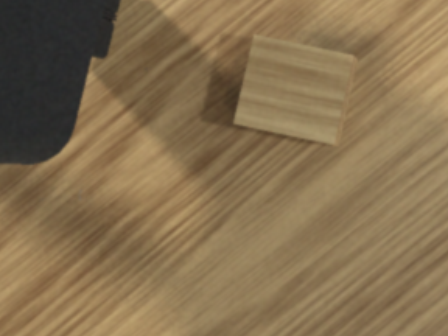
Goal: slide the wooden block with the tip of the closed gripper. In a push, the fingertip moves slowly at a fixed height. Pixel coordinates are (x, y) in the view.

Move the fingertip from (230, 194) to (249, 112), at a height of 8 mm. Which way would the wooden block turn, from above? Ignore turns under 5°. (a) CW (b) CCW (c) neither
a

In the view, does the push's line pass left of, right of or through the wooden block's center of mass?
Left of it

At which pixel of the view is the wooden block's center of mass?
(297, 91)

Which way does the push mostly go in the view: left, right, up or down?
up
